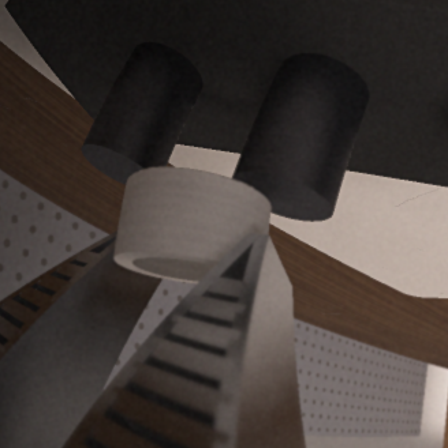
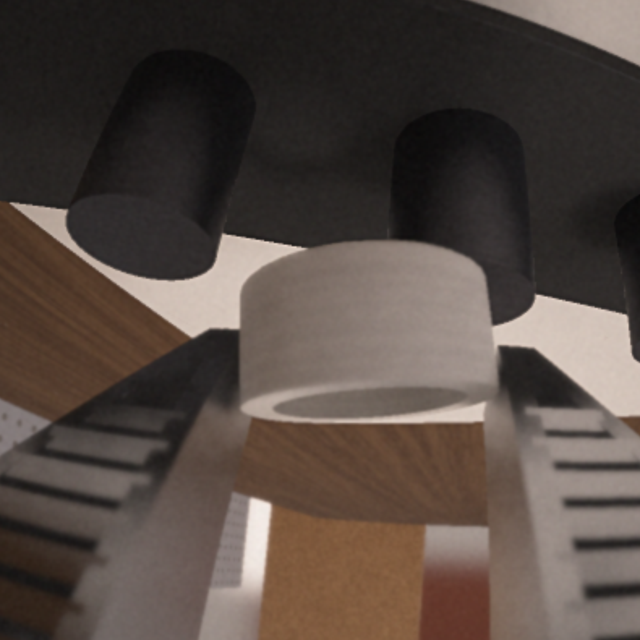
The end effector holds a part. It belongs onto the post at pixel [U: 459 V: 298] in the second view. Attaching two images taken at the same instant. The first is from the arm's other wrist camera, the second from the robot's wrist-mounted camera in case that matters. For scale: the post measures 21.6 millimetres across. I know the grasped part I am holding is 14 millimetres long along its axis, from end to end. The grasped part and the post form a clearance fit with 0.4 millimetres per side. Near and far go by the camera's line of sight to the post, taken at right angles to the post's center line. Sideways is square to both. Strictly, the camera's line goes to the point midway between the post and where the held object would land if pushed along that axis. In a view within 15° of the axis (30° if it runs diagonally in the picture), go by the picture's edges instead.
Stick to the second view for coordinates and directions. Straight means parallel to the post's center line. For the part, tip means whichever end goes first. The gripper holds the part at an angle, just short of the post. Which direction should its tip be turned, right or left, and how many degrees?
Right, 8 degrees

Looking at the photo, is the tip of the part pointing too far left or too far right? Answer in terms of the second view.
It's pointing too far left.

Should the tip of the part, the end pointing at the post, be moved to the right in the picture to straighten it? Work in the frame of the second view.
Yes

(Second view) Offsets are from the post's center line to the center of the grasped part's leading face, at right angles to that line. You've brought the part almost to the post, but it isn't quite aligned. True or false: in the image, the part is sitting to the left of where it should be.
True

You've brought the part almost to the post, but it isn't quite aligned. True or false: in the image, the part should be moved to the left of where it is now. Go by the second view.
False

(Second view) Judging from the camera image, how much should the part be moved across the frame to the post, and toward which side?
13 mm toward the right

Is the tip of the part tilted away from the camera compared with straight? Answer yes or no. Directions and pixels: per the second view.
no

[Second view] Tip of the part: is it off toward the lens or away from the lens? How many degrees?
Toward the lens, 7°

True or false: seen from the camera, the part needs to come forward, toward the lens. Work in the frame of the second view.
False

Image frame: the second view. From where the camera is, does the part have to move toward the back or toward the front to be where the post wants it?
back
